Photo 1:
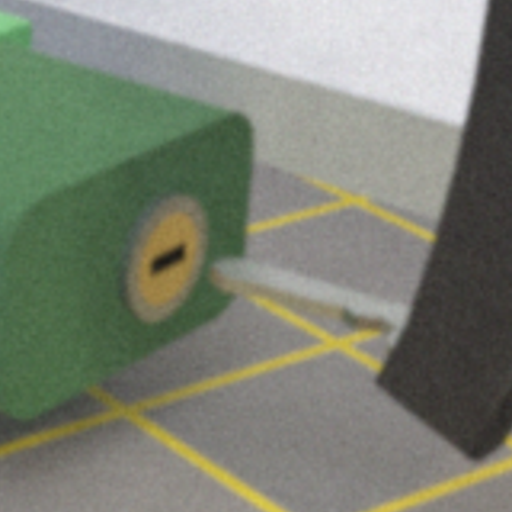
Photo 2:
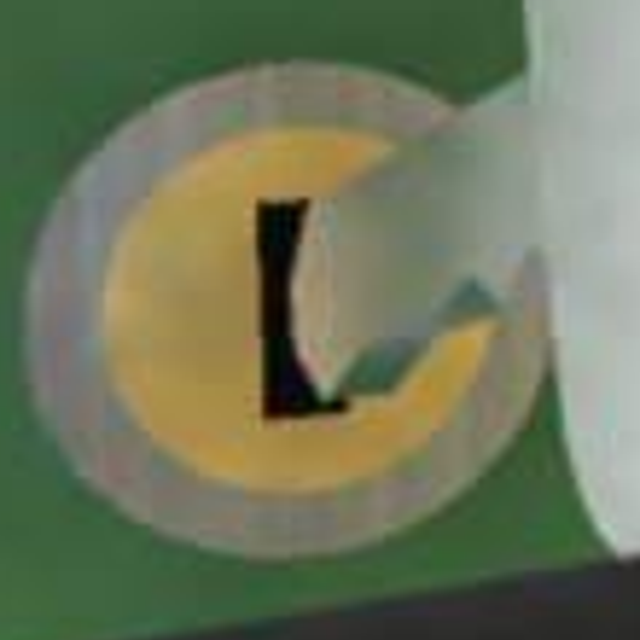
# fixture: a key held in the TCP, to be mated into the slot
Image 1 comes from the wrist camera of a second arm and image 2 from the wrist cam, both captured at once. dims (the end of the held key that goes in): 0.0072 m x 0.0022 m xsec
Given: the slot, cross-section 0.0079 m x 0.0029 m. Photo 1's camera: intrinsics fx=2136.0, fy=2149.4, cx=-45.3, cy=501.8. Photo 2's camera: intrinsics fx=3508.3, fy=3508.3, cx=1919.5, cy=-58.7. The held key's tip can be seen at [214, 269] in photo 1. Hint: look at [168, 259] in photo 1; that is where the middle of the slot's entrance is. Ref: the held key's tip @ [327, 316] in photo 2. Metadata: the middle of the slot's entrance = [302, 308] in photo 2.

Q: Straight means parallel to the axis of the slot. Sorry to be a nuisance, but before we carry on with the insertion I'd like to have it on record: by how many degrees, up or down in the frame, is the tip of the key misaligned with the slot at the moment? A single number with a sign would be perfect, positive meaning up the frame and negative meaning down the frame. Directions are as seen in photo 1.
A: -2°
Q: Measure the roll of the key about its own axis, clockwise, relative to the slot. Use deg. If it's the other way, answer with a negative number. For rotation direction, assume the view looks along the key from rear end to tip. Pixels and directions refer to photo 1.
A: 0
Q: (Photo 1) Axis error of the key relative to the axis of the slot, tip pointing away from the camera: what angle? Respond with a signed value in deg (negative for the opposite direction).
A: -9
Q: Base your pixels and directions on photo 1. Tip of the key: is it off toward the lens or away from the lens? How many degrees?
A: Toward the lens, 9°
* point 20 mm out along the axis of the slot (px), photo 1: [288, 302]
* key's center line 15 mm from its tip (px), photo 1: [314, 300]
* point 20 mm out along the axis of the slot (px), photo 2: [450, 326]
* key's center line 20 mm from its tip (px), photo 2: [508, 226]
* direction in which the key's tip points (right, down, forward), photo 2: [-0.62, 0.22, 0.76]
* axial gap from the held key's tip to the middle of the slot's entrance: 7.8 mm
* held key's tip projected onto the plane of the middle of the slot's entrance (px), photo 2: [275, 310]
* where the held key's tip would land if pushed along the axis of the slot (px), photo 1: [168, 253]
